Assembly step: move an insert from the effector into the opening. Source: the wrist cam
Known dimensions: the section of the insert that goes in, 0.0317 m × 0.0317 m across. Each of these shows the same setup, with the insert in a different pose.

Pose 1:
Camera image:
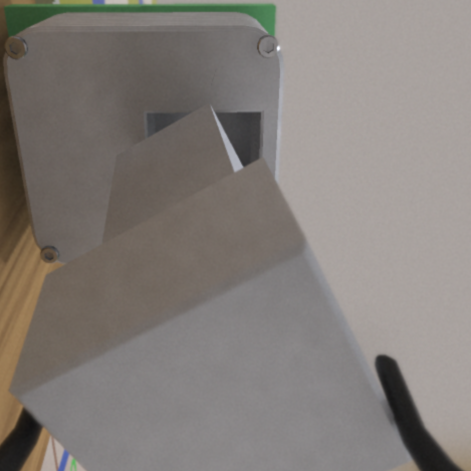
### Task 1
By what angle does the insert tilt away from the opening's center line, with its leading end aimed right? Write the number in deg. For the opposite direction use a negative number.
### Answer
-4
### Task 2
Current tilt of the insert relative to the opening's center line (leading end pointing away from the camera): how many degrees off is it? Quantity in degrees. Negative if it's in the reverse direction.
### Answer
0
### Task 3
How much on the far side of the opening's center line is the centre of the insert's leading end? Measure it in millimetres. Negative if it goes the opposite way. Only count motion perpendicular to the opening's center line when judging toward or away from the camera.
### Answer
-2.3
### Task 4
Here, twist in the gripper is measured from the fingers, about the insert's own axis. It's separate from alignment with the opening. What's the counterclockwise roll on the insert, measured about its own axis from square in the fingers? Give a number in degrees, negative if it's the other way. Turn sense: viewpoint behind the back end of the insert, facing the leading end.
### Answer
28
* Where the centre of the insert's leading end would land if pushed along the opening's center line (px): (188, 162)

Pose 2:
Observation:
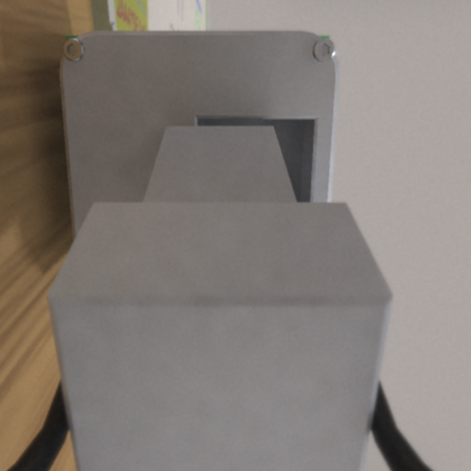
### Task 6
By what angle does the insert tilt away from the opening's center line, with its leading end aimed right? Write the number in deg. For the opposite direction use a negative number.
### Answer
-2
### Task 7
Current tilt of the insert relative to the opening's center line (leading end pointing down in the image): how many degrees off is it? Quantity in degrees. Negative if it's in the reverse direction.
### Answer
-11
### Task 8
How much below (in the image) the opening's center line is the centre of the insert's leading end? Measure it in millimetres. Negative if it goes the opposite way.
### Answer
-0.9
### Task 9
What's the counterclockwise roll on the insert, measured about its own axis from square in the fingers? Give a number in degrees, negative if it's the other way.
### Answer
0
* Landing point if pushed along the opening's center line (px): (220, 175)

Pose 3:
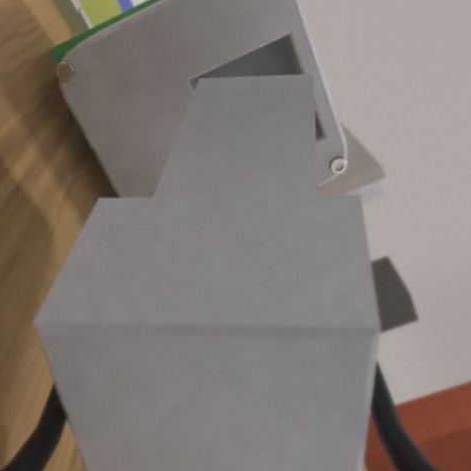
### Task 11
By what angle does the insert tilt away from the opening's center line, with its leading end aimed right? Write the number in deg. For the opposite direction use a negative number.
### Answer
6
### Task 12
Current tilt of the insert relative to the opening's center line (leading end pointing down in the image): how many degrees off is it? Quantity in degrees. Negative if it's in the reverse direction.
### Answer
-9
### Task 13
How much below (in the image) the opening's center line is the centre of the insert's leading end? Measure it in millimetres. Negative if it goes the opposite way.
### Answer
-1.5
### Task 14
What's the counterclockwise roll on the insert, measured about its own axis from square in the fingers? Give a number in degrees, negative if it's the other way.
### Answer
4
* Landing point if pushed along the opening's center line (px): (252, 104)

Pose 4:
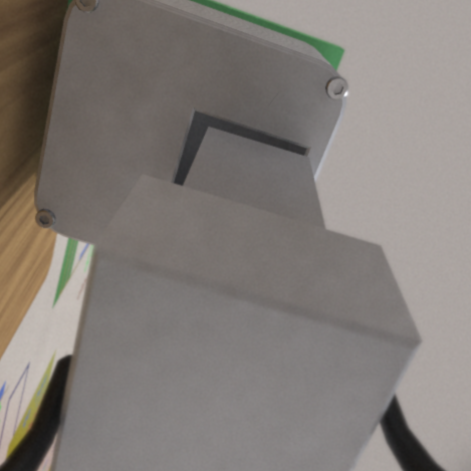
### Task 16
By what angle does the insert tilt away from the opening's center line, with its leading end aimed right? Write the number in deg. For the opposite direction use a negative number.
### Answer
3
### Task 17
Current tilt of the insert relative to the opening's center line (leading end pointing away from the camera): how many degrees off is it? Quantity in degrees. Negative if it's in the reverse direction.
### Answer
2
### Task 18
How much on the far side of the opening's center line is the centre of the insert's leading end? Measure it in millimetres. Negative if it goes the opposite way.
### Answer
1.0
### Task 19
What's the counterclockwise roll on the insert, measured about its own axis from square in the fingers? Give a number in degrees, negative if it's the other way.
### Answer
-16
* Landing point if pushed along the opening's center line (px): (243, 187)
